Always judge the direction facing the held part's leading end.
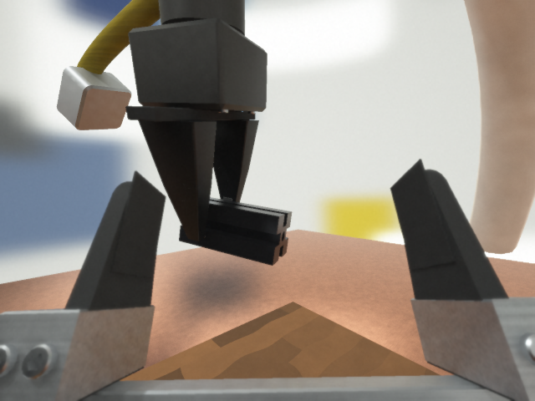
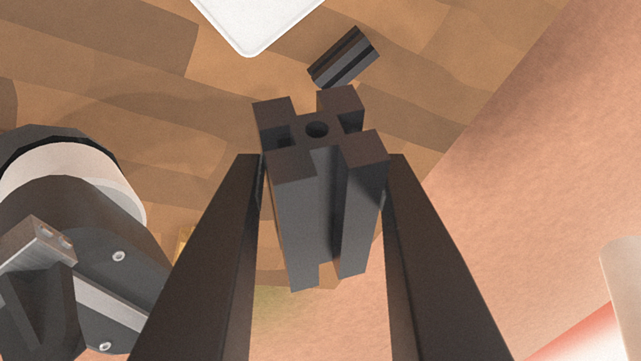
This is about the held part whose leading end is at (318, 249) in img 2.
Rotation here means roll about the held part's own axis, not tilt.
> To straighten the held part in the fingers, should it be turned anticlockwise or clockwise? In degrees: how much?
16 deg anticlockwise
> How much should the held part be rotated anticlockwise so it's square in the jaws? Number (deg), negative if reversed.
16
